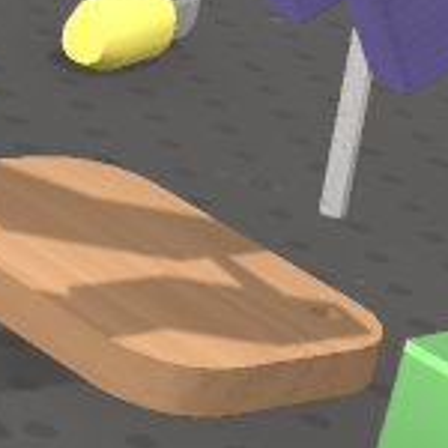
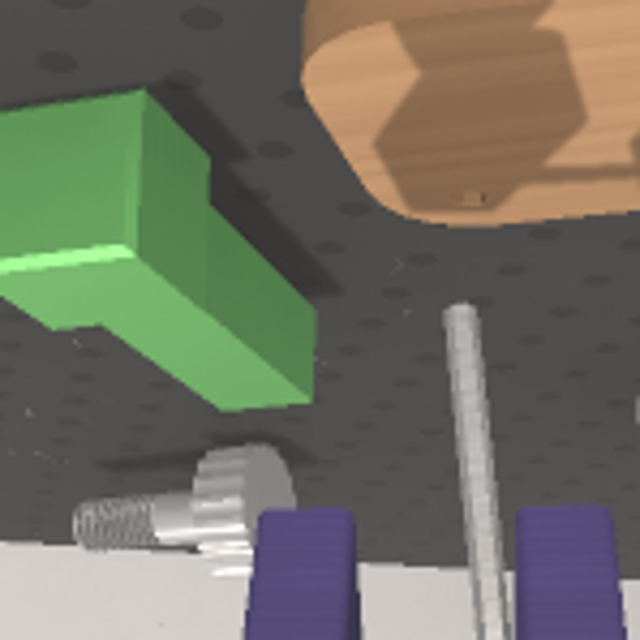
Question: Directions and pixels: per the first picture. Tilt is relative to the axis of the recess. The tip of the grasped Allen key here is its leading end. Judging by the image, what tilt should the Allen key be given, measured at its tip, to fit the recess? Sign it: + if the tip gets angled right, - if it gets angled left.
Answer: -4.2°

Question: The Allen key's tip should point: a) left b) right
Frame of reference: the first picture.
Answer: a

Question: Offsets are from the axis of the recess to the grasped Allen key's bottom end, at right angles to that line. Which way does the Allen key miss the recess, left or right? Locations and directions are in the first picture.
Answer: left

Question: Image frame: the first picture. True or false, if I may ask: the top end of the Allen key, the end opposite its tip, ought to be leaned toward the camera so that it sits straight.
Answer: True

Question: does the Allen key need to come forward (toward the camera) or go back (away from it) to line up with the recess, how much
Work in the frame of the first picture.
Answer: back, 3.3 mm

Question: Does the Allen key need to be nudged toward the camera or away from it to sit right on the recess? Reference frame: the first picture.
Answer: Away from it
